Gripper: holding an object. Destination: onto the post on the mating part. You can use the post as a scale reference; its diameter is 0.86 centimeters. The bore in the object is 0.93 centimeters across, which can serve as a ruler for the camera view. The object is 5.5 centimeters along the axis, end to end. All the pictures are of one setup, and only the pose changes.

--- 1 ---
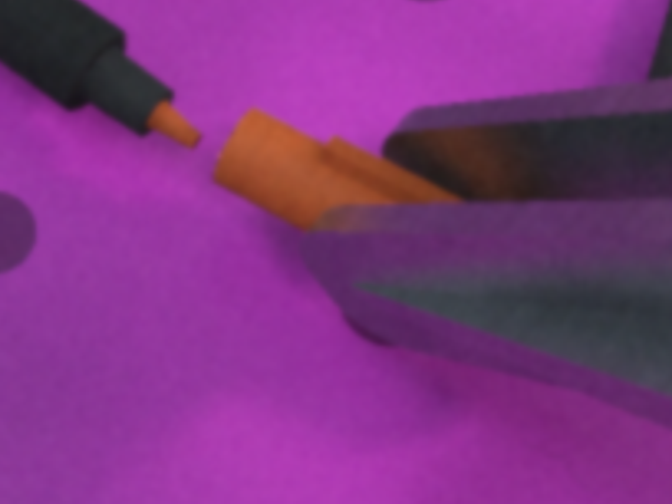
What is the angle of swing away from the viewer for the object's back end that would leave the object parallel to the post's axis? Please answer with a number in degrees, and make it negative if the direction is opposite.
-3

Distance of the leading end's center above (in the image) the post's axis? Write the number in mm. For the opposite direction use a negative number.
2.5

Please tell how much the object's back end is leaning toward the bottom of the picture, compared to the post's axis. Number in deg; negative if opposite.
-7

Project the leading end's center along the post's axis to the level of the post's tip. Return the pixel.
(201, 122)

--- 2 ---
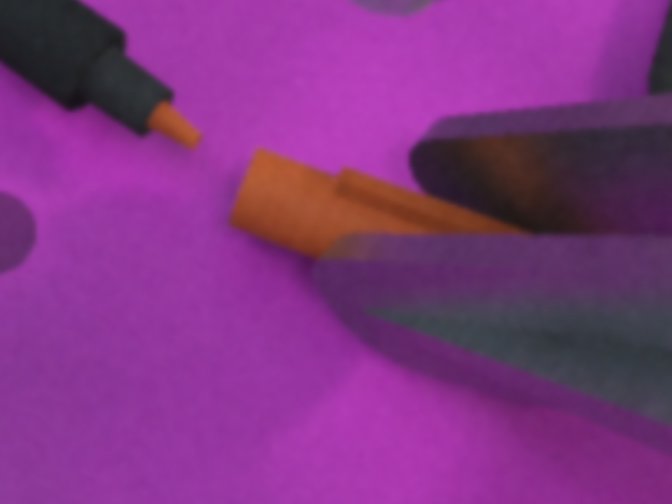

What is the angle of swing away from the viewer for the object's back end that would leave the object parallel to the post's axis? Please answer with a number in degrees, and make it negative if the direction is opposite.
-10

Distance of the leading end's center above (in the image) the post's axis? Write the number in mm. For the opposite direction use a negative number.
-1.2

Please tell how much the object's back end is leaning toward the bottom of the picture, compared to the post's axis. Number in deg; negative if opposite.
-15

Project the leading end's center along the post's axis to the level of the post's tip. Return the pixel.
(193, 150)

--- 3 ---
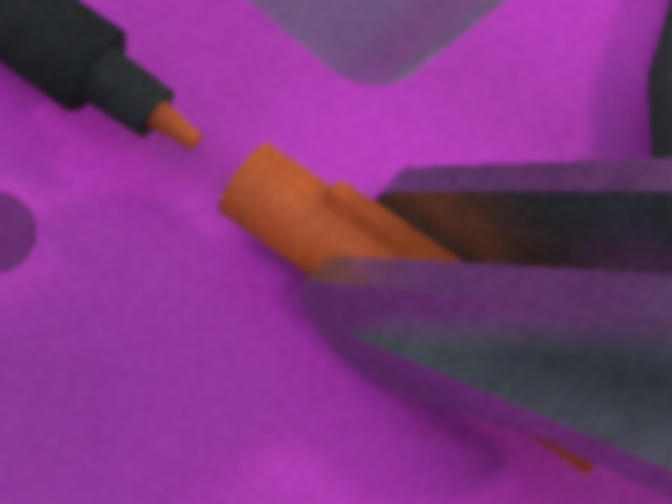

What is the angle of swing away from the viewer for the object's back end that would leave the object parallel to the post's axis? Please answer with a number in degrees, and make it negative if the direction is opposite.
0

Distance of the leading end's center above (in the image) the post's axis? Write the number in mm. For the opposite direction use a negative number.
-0.2

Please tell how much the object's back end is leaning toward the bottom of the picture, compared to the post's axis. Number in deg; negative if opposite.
0

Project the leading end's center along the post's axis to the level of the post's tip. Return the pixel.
(196, 143)

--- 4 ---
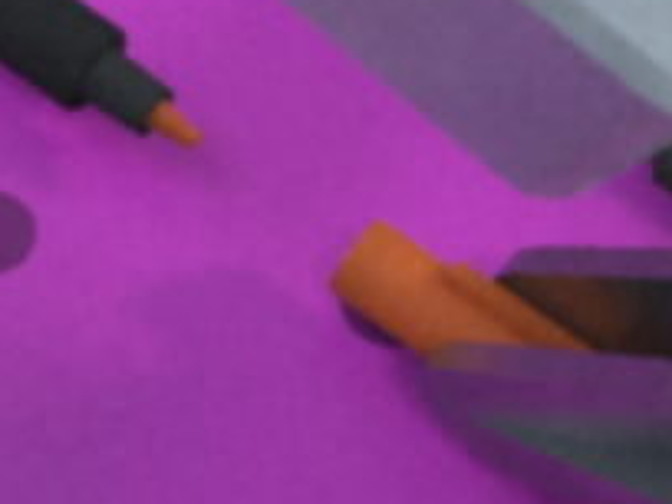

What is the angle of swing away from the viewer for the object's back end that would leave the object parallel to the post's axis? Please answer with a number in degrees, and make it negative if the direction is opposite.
0

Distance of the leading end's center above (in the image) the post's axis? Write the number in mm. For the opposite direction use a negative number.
0.0

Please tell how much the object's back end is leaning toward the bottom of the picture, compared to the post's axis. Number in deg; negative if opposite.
0

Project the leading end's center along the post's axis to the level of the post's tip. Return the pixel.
(196, 142)

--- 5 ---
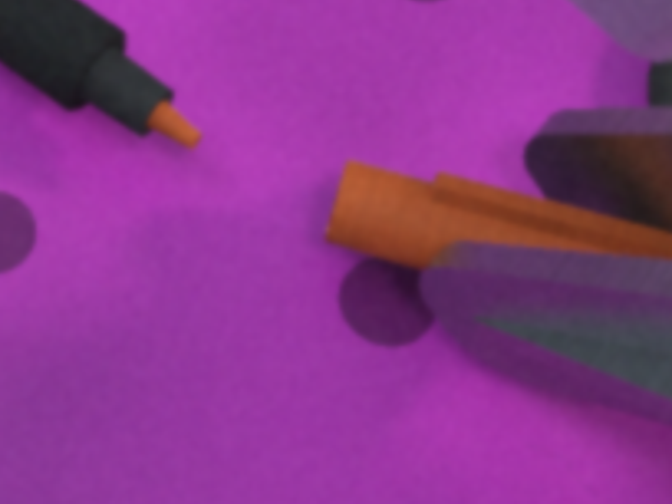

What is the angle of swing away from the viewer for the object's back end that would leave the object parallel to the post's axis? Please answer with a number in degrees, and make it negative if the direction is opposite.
-10

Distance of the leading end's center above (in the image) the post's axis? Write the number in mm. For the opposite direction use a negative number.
4.2

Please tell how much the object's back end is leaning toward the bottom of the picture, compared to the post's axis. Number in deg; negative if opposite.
-20

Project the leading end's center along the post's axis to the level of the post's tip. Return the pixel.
(217, 118)

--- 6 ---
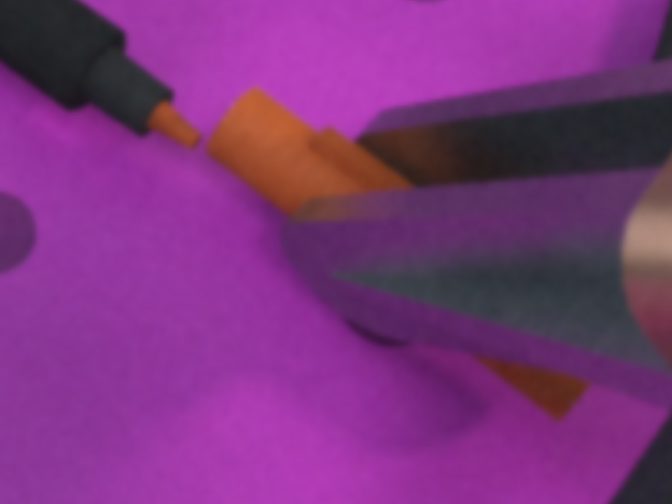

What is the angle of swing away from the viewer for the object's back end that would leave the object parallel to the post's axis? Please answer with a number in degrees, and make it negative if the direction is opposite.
-2

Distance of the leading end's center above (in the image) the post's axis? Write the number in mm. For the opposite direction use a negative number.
5.0

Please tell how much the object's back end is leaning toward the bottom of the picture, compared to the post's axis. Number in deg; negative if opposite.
2

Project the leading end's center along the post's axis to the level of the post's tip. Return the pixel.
(218, 111)

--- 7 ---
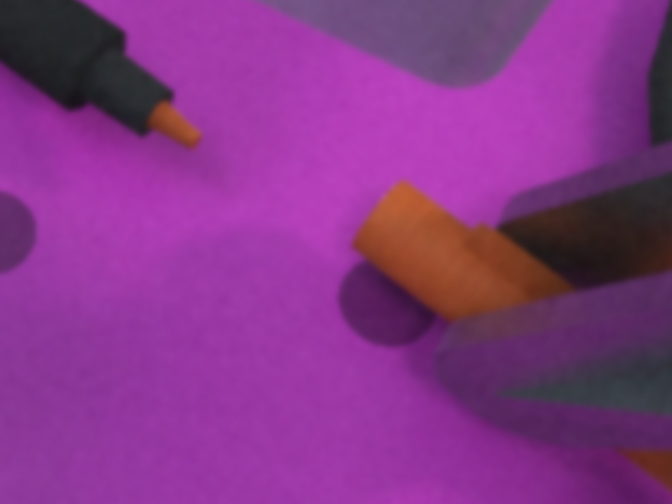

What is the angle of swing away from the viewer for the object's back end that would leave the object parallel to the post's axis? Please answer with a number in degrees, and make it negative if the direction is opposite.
-1

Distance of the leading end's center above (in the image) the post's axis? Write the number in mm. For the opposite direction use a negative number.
5.9

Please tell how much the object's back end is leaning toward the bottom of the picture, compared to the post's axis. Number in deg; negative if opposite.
2

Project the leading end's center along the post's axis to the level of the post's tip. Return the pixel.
(227, 108)

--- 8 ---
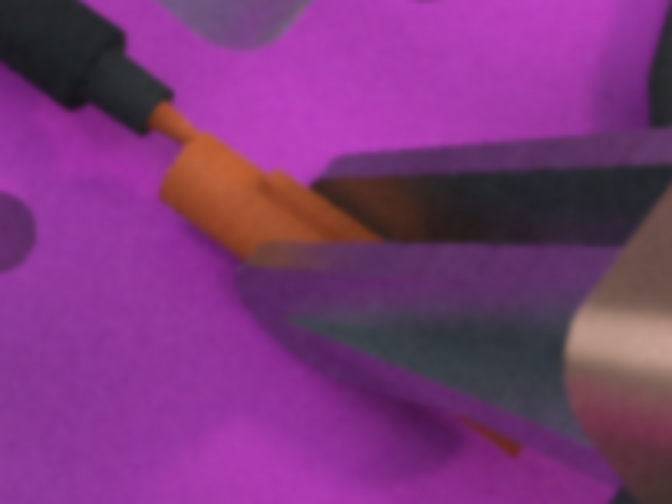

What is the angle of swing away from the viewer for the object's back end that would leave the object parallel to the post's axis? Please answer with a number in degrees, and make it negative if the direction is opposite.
0

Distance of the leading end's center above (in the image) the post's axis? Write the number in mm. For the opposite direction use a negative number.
-3.6

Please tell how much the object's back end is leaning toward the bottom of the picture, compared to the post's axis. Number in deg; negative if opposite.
0

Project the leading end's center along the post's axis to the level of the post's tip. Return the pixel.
(181, 164)
